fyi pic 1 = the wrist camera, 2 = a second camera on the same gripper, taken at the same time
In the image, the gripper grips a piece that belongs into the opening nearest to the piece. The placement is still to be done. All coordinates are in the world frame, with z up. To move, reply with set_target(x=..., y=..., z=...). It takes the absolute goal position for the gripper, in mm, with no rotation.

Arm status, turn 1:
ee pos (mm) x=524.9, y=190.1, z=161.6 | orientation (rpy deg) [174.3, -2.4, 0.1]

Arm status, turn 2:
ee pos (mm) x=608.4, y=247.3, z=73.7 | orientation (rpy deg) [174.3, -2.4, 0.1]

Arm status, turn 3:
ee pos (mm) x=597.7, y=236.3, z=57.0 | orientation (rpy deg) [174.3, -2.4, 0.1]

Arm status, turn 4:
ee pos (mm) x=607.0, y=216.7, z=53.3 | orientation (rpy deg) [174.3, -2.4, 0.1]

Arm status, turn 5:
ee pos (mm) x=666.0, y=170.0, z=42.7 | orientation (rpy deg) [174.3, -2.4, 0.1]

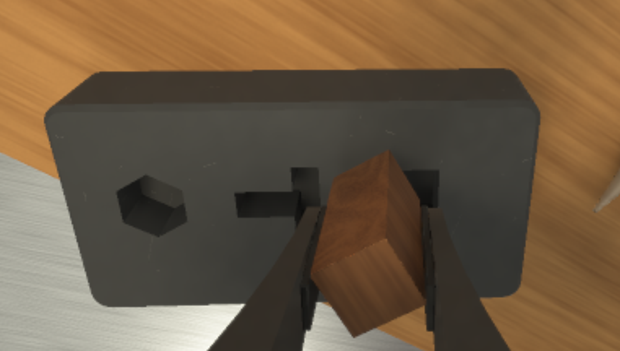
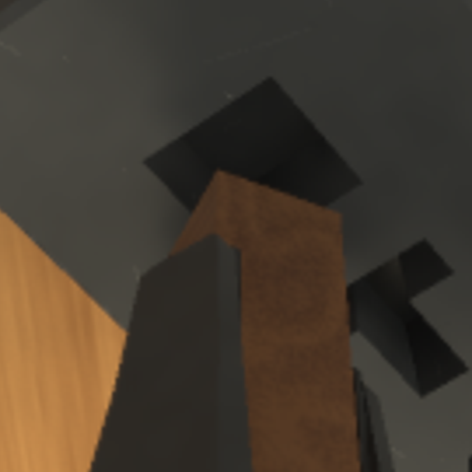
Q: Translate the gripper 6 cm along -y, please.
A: set_target(x=666.0, y=110.0, z=42.7)

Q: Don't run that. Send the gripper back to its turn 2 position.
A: set_target(x=608.4, y=247.3, z=73.7)
